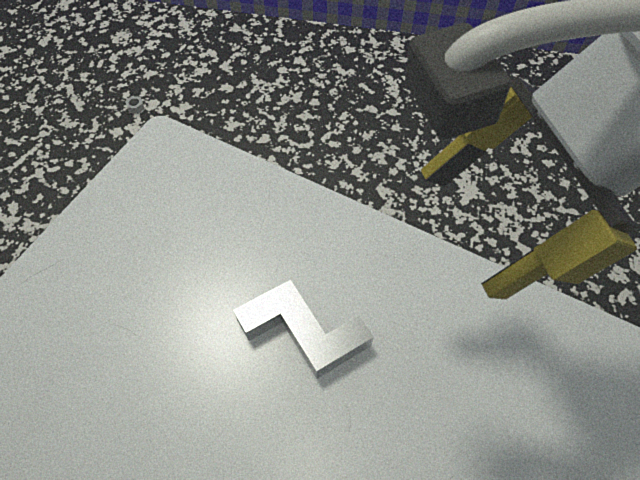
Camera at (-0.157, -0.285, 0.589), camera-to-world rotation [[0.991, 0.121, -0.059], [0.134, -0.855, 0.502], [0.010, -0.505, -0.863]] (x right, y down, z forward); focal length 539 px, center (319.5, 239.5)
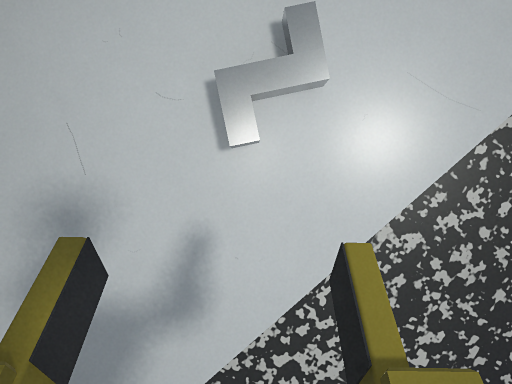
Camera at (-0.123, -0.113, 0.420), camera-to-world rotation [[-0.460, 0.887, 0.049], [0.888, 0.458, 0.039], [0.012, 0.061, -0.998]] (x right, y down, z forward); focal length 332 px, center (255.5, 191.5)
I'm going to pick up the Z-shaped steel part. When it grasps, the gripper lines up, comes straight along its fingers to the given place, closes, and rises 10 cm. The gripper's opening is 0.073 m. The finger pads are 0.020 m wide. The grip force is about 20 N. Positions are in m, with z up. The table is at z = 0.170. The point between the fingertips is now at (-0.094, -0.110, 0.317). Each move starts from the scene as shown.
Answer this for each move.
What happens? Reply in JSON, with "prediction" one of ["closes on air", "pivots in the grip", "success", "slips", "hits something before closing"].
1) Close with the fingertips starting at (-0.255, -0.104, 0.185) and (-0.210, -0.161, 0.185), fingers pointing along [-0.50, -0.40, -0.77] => {"prediction": "success"}
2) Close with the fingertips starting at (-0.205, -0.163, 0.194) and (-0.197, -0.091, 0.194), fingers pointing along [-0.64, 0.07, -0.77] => {"prediction": "slips"}
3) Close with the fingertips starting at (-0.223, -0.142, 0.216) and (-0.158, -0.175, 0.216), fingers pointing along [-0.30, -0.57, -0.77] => {"prediction": "closes on air"}
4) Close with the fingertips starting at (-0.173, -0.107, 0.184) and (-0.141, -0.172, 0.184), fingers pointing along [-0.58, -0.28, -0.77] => {"prediction": "success"}
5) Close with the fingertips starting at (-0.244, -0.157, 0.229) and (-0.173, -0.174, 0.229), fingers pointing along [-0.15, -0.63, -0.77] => {"prediction": "closes on air"}
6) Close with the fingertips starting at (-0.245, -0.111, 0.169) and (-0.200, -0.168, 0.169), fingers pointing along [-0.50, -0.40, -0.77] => {"prediction": "hits something before closing"}
